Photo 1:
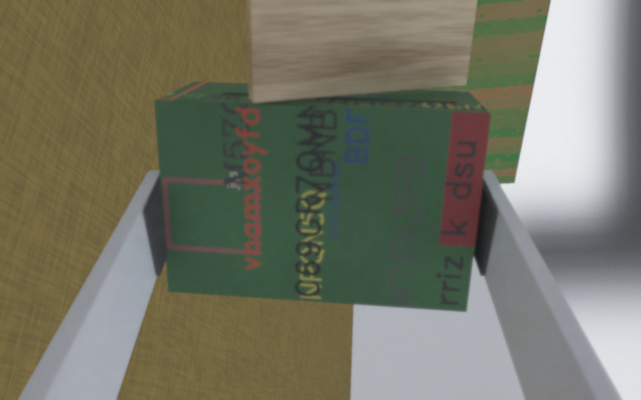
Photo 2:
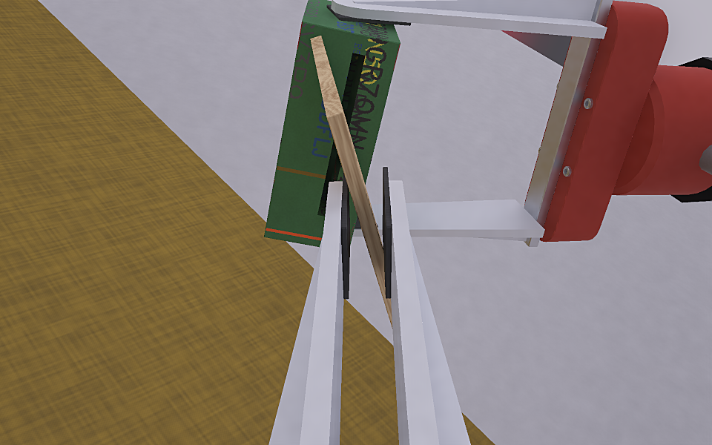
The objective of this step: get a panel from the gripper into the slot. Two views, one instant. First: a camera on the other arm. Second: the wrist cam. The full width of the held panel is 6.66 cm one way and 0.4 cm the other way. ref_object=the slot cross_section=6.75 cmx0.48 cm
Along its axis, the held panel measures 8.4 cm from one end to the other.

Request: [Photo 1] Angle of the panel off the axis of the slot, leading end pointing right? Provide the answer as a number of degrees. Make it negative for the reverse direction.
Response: 0

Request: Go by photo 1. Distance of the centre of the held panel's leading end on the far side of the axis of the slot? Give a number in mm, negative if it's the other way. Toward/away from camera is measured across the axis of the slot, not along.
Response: 0.7

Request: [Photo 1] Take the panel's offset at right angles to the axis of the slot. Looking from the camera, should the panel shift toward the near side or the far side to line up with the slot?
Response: Near side

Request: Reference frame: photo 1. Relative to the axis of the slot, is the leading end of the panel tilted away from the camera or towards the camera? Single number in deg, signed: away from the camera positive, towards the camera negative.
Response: 5

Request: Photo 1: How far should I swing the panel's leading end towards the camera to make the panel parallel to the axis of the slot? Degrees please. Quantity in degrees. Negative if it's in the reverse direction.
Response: 5

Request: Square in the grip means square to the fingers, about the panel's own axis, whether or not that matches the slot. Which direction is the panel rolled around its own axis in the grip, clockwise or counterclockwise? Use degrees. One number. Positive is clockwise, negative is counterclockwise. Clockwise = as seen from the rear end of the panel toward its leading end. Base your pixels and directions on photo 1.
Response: -14

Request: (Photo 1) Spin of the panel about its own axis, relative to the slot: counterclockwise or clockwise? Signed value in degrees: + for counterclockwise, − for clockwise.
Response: 28

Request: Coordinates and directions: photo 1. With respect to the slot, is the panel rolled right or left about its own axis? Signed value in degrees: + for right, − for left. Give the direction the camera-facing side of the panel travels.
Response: 28

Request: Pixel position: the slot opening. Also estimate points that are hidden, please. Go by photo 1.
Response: (337, 98)

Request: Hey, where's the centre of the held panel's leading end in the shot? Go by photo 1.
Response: (364, 92)

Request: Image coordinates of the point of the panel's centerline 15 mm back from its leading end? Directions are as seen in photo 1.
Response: (367, 38)

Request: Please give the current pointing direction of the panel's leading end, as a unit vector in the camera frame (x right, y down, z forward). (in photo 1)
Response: [-0.02, 0.91, 0.42]

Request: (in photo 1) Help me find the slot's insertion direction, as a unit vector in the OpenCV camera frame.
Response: [-0.02, 0.94, 0.34]

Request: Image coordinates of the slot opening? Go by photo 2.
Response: (339, 140)

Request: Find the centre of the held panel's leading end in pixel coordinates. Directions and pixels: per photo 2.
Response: (341, 122)

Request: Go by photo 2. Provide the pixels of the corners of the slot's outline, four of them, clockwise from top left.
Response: (352, 52), (365, 55), (328, 217), (317, 215)

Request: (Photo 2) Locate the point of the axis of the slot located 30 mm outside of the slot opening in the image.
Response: (339, 170)

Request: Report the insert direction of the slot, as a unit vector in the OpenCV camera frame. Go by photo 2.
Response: [-0.02, -0.47, 0.88]

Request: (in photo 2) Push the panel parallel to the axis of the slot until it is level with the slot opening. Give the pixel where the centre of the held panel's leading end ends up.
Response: (341, 121)

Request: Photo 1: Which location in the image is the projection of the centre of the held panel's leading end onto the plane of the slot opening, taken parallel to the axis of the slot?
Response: (363, 98)

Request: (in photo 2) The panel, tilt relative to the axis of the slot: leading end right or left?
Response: Left

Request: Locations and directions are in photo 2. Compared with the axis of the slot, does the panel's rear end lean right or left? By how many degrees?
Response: 5 deg right
